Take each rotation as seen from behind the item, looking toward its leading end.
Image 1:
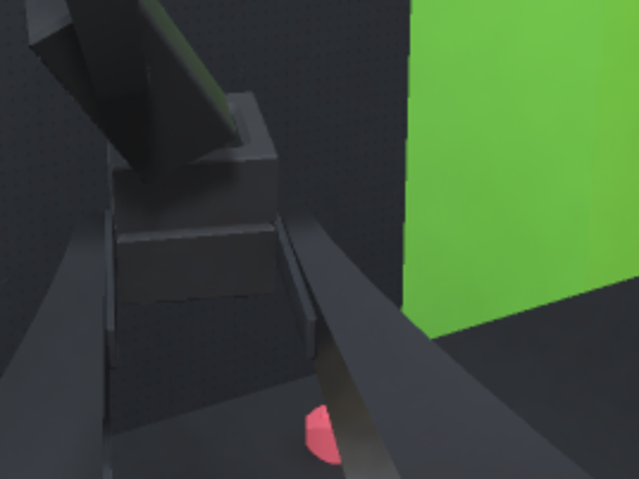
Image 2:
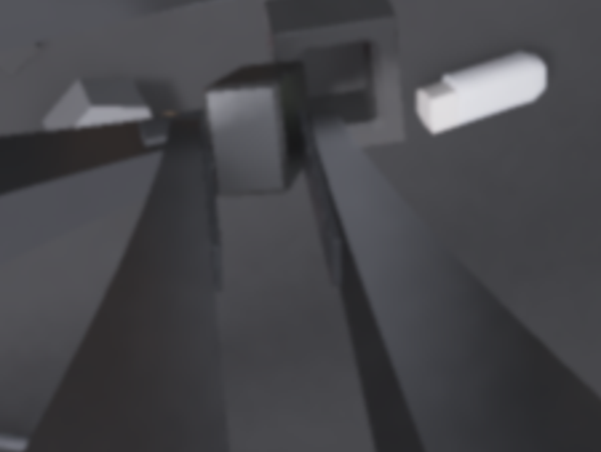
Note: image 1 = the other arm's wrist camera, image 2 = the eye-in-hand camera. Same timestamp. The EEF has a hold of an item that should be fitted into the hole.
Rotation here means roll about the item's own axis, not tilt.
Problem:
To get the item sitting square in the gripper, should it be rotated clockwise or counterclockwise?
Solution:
Clockwise
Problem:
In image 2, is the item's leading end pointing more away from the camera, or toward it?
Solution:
Away
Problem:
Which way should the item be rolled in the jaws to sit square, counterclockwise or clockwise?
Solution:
Clockwise
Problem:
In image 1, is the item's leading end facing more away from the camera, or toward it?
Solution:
Away
